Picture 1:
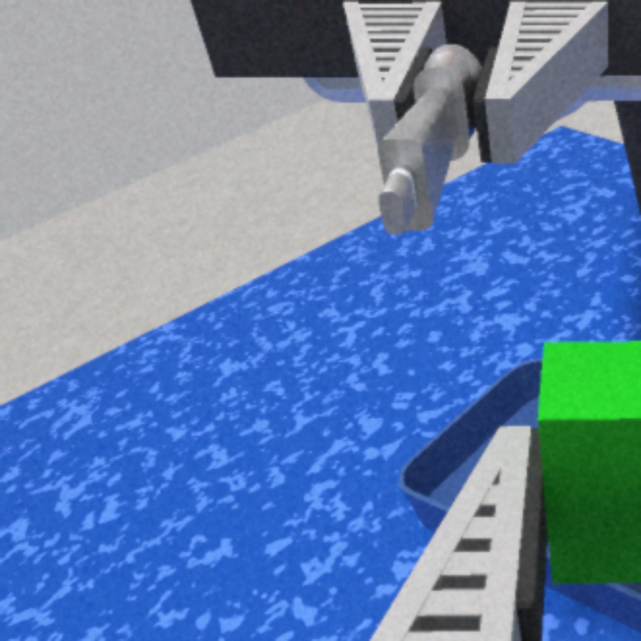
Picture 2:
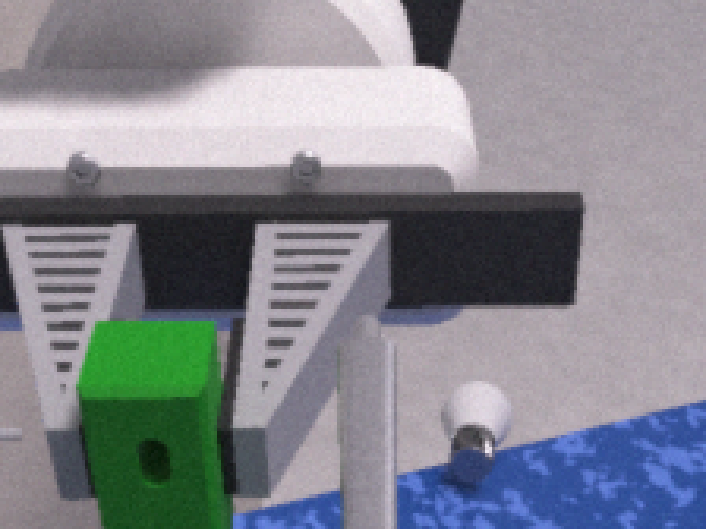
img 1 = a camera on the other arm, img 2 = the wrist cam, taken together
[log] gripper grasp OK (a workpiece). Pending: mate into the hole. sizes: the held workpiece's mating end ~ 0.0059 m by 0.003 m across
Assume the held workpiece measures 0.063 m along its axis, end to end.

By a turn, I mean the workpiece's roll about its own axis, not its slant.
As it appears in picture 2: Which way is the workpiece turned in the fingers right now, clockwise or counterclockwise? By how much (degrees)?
0 degrees
